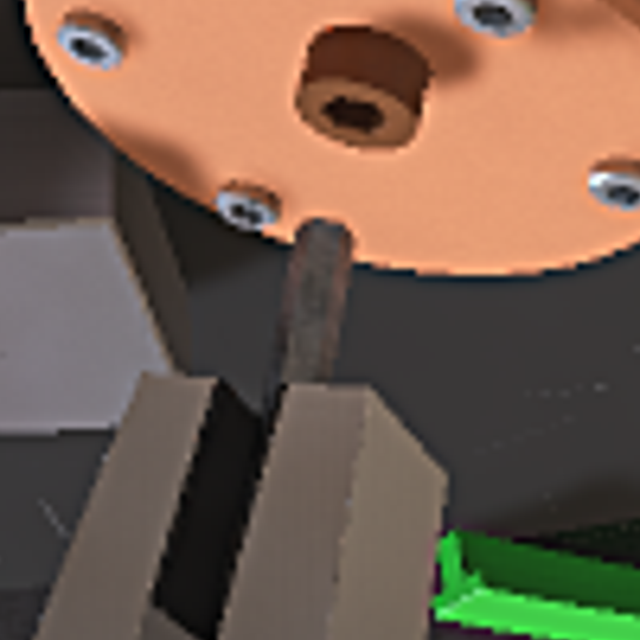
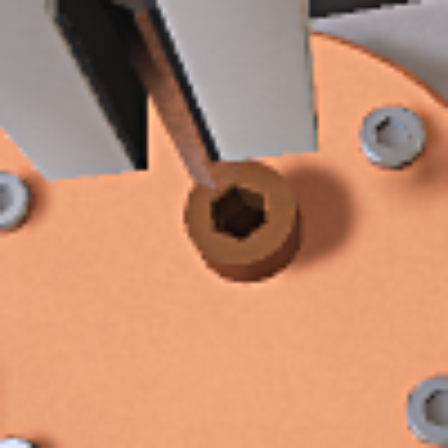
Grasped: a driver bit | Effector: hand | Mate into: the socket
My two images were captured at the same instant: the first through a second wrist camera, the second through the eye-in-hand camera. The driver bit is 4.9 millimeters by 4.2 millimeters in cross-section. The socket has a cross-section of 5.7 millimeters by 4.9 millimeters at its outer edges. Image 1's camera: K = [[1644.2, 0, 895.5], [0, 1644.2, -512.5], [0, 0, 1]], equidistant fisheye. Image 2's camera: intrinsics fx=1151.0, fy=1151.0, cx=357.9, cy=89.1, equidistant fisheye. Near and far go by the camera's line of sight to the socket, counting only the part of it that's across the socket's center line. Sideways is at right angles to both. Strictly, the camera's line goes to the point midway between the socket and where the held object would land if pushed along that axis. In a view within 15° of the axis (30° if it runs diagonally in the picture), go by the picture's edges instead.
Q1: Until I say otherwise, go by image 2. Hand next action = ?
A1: Twist the driver bit 4 degrees anticlockwise, as seen from its rear end. Then push it straight in.
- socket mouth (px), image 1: [355, 116]
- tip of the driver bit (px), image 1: [327, 228]
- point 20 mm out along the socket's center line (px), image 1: [306, 322]
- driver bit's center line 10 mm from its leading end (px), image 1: [306, 337]
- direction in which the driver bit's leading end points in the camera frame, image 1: [-0.03, -0.59, 0.81]
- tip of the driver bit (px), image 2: [216, 166]
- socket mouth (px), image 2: [239, 211]
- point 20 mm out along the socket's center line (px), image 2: [196, 125]
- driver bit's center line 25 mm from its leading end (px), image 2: [156, 32]
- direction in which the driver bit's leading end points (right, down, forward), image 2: [0.05, 0.42, 0.91]
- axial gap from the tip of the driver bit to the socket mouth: 11 mm
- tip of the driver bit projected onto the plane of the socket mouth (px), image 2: [238, 210]
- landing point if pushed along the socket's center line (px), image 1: [354, 116]

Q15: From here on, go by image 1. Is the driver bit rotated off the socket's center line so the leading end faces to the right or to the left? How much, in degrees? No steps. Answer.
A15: left, 2 degrees

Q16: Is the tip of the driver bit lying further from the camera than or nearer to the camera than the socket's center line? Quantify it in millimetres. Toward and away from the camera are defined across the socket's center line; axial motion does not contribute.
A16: 0 mm
